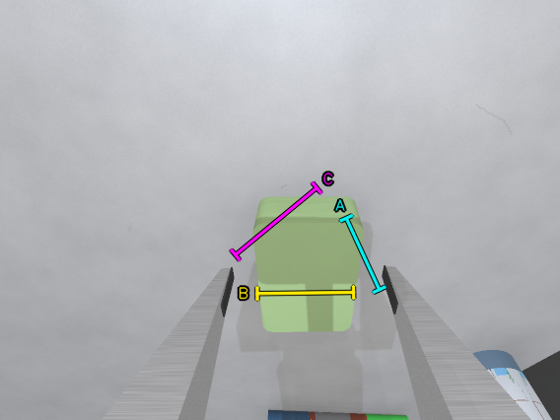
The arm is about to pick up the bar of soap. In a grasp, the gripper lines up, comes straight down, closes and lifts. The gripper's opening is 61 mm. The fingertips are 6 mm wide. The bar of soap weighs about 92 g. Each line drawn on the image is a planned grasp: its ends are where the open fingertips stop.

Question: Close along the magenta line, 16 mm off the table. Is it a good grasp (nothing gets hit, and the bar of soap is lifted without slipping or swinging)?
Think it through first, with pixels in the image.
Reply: Open fingertips: [235, 254] and [316, 187]
Way in: clear.
The fingers overlap it by 9 mm from their tips.
They meet a corner or a slope.
That's too steep for friction to hold.
Answer: No.
